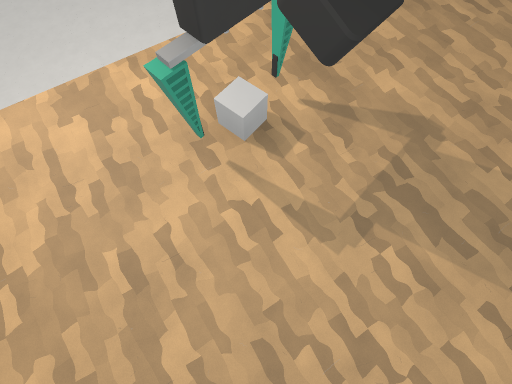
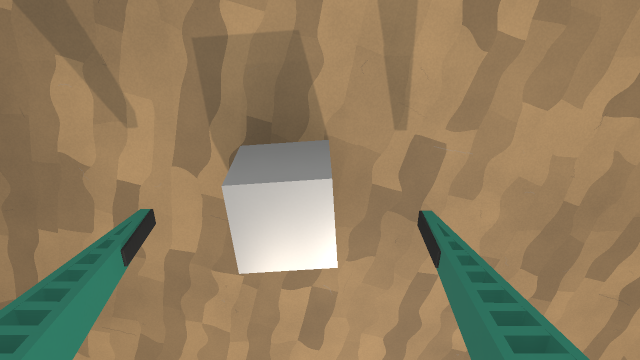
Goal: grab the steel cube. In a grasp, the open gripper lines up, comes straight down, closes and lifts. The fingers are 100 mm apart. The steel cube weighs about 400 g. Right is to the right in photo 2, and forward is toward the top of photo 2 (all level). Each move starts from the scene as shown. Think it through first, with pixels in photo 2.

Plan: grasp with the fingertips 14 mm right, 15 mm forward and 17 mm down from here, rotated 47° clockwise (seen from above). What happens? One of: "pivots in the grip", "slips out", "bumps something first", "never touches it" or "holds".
Open fingertips: (231, 69) and (399, 238)
Their height above the table: 10 mm
Way in: clear.
The fingers overlap it by 28 mm from their tips.
They meet a corner or a slope.
That's too steep for friction to hold.
Answer: slips out

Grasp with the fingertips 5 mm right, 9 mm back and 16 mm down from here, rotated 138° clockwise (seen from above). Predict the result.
Open fingertips: (221, 276) and (395, 141)
Their height above the table: 10 mm
Way in: clear.
The fingers overlap it by 27 mm from their tips.
They meet a corner or a slope.
That's too steep for friction to hold.
Answer: It slips out as the fingers close.

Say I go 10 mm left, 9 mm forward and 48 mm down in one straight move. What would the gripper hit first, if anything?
Path of the gripper's tip: (287, 217) to (272, 149)
Height above the table: 27 mm to -21 mm
After 28 mm, a finger hits the table at (392, 182).
Answer: The table

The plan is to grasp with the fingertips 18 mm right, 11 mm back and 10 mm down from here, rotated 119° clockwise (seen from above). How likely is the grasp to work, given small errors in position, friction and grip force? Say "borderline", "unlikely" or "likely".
Open fingertips: (277, 306) and (403, 126)
Their height above the table: 17 mm
Way in: clear.
The fingers overlap it by 20 mm from their tips.
They meet a corner or a slope.
That's too steep for friction to hold.
Answer: unlikely

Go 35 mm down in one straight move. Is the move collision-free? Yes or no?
Path of the gripper's tip: (287, 217) to (291, 177)
Height above the table: 27 mm to -8 mm
After 28 mm, a finger hits the table at (403, 191).
Answer: No

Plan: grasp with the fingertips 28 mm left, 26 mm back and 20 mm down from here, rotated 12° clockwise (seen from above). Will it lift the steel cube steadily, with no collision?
Open fingertips: (116, 222) and (336, 262)
Their height above the table: 7 mm
Way in: clear.
Between the pads: nothing. They close 6 mm to the side of it.
Answer: No.
